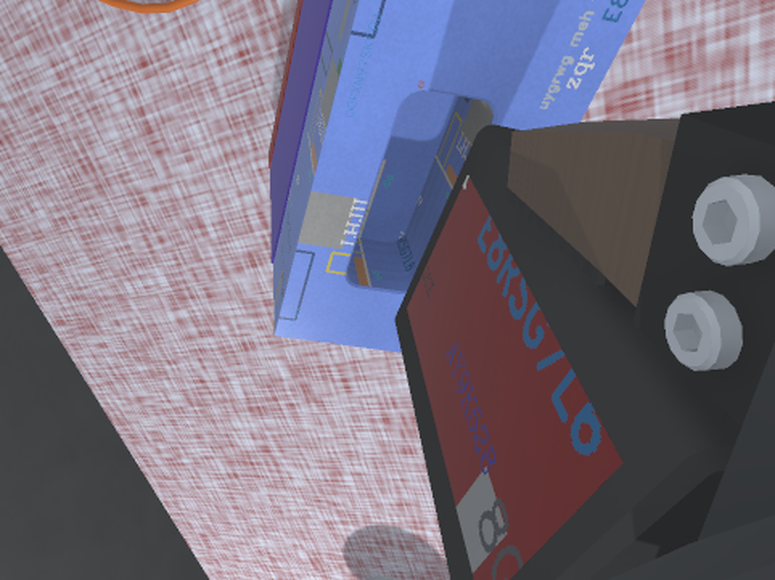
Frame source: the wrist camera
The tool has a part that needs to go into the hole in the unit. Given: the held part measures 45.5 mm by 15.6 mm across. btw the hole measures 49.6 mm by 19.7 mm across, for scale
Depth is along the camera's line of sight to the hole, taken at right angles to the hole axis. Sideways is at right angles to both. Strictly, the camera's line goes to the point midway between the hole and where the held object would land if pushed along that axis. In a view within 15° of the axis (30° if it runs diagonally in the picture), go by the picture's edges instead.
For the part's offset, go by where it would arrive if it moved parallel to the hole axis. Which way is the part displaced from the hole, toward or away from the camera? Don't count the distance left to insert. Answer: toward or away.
toward

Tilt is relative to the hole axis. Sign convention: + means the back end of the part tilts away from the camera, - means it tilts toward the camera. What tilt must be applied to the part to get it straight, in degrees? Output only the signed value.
+2

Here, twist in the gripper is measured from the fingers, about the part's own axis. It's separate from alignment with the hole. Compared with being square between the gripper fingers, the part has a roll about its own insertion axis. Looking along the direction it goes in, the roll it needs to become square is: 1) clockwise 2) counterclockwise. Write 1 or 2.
2

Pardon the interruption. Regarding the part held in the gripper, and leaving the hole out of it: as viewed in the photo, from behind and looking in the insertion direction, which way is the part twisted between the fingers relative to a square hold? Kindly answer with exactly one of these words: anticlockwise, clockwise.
clockwise

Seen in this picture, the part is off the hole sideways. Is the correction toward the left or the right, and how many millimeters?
Toward the left, 7.0 mm

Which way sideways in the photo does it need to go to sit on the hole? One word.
left

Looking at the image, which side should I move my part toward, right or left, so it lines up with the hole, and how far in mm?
Left, 7.0 mm
